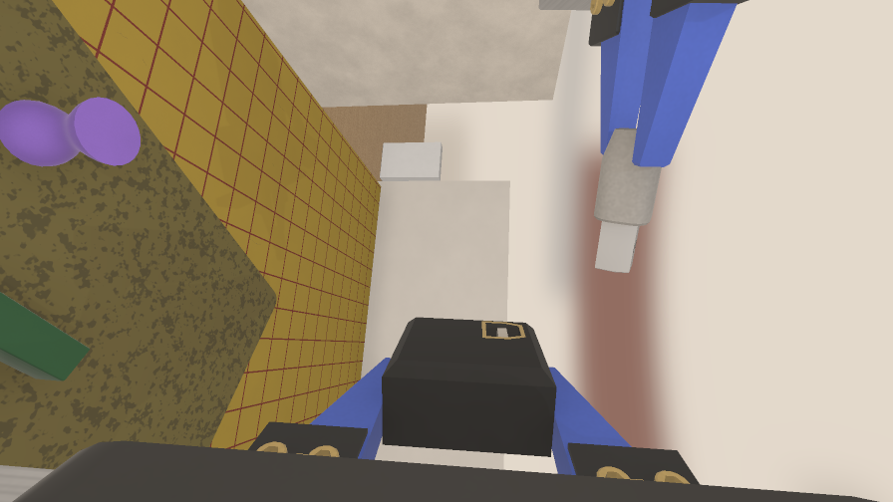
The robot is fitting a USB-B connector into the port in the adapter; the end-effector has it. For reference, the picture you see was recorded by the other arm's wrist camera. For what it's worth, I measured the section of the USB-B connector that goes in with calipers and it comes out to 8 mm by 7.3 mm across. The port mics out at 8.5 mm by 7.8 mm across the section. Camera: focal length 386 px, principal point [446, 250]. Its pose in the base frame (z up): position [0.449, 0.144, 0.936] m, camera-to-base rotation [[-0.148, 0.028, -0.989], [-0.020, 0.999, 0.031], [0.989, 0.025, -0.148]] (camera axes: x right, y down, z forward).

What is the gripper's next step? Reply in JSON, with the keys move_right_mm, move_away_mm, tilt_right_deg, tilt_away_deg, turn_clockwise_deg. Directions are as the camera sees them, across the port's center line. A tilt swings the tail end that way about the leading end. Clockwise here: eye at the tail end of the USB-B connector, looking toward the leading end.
{"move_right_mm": -23.8, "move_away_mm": -13.2, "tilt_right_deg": -2, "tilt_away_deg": 10, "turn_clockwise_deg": -26}
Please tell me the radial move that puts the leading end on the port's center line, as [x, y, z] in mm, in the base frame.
[9.5, 0.7, -25.5]
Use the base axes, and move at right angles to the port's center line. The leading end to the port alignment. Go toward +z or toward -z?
-z
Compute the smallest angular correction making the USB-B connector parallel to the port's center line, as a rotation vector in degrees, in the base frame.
[1, 0, -10]
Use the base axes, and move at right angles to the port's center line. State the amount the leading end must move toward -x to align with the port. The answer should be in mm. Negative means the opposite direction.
-9.5
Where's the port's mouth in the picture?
[502, 330]
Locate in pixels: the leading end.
[613, 266]
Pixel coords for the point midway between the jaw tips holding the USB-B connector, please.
[630, 160]
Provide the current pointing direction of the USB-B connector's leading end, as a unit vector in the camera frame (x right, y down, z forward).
[-0.01, 0.94, 0.34]
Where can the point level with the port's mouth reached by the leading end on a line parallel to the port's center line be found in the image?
[607, 324]
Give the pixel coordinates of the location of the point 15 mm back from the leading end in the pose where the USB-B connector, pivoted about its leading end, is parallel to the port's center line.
[620, 203]
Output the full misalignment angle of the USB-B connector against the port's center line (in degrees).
10
